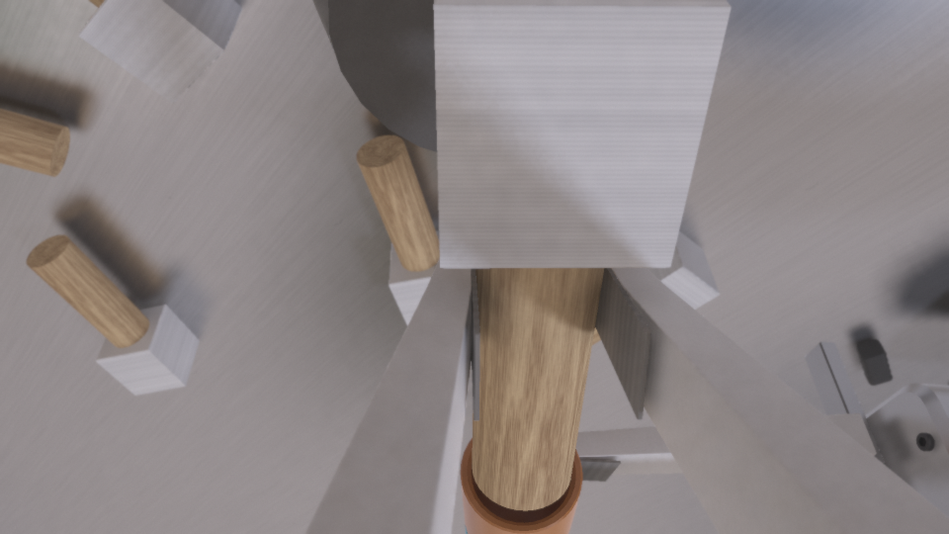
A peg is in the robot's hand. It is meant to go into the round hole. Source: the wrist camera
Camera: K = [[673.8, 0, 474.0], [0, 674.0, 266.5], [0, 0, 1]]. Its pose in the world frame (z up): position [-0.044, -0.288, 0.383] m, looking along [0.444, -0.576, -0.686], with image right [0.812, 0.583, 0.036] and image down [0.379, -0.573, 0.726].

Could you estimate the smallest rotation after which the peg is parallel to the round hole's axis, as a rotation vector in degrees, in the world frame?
[11, 8, 2]
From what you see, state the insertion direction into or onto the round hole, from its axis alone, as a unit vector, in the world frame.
[0.60, -0.80, -0.08]
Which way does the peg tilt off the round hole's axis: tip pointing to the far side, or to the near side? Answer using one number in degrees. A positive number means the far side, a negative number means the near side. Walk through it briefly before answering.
If it were straight, the peg would be seen about 22° from end-on
It's seen about 37° from end-on
Its tail end leans 37 - 22 = 15° to the far side, so its tip points to the near side
Answer: -15
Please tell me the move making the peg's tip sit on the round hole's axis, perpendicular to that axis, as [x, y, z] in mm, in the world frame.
[0.0, 0.0, -0.2]
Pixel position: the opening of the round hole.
(521, 470)
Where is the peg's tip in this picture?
(521, 466)
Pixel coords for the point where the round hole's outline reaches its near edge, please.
(516, 520)
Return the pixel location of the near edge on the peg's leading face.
(517, 510)
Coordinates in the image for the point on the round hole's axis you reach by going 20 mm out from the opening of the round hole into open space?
(524, 430)
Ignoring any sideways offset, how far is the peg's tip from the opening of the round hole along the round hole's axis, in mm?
2.8 mm
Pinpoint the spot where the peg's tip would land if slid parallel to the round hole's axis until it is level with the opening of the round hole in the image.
(521, 471)
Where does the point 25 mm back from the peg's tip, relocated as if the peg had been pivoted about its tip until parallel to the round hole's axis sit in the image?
(526, 413)
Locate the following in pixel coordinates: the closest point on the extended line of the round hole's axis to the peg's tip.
(521, 465)
